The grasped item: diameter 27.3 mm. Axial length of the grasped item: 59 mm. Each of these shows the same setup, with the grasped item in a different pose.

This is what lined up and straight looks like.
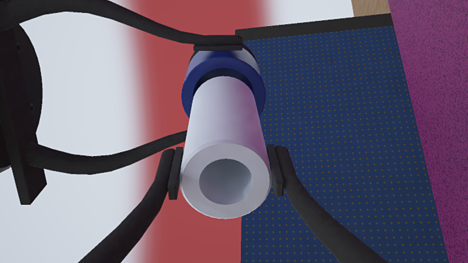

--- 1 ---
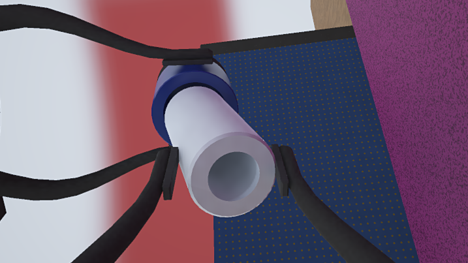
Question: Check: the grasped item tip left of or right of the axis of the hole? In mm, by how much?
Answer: 0.2 mm right
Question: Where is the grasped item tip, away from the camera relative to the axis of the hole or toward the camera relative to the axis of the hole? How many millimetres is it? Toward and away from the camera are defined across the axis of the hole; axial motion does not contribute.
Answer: 0.0 mm
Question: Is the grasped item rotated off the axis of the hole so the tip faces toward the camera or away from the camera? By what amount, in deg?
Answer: 3° away
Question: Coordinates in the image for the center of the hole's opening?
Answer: [195, 112]
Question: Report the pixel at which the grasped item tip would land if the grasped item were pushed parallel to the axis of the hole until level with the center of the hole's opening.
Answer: [196, 112]
